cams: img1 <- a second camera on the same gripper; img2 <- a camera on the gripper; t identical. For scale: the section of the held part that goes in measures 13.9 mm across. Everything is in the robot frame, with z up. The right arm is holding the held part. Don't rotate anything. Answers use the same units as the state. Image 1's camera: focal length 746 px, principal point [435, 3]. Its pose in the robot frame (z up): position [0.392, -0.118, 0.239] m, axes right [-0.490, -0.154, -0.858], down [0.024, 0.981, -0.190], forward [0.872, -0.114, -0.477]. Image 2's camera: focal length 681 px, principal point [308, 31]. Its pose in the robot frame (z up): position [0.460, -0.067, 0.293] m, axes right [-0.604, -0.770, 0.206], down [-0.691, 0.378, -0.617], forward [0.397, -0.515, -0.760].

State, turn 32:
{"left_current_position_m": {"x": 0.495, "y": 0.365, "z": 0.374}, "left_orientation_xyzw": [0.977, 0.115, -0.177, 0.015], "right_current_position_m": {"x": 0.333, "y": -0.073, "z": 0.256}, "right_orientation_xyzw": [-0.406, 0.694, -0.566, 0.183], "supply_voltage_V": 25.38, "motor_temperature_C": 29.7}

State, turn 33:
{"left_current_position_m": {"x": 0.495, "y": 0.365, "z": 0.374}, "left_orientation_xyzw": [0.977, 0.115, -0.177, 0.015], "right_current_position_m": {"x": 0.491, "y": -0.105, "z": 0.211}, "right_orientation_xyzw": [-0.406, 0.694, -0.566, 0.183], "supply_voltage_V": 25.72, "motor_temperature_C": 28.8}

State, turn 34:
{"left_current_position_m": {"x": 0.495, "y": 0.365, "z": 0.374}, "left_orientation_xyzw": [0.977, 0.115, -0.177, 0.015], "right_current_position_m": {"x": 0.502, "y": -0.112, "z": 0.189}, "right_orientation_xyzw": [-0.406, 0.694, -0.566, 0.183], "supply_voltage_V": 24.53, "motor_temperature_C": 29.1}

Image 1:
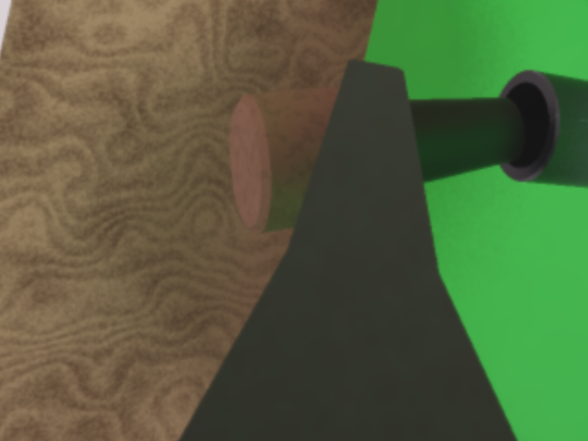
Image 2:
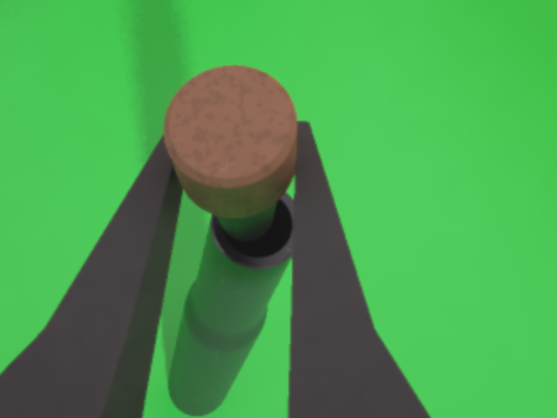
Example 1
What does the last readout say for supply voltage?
24.53 V
